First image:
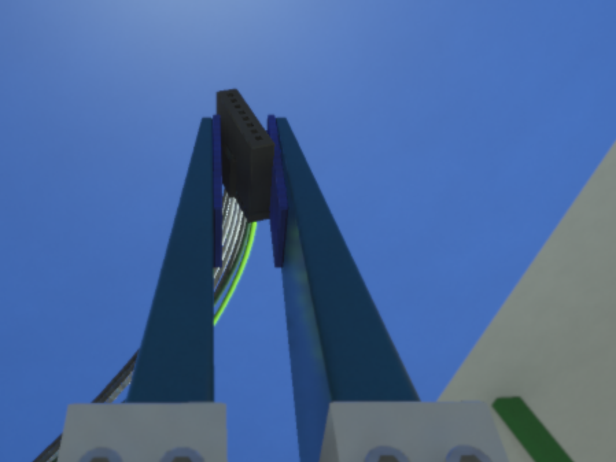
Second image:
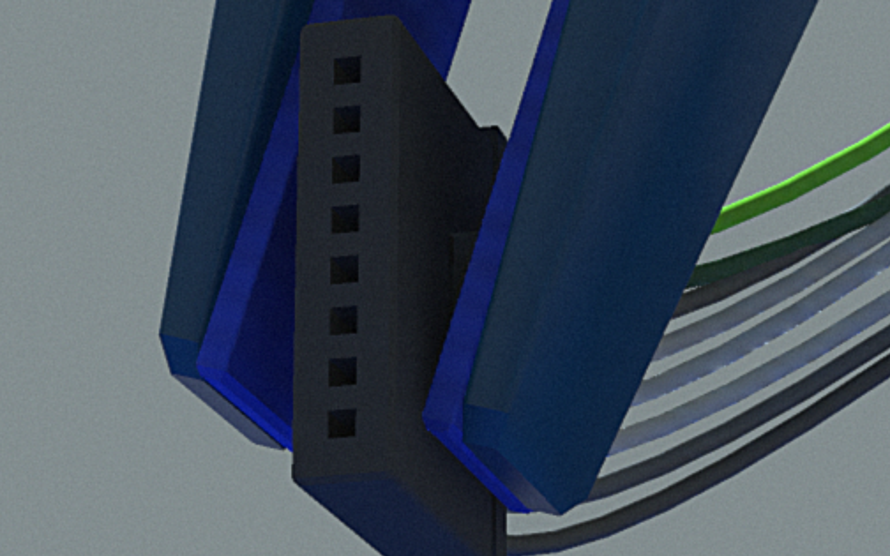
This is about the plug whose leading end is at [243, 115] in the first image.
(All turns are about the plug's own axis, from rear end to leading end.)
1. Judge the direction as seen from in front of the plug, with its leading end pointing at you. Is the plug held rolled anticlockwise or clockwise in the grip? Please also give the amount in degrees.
17° anticlockwise
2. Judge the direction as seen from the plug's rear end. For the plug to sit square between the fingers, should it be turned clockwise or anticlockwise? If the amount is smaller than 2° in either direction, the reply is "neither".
anticlockwise
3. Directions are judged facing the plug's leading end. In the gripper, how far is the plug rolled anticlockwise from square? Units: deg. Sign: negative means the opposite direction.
+17
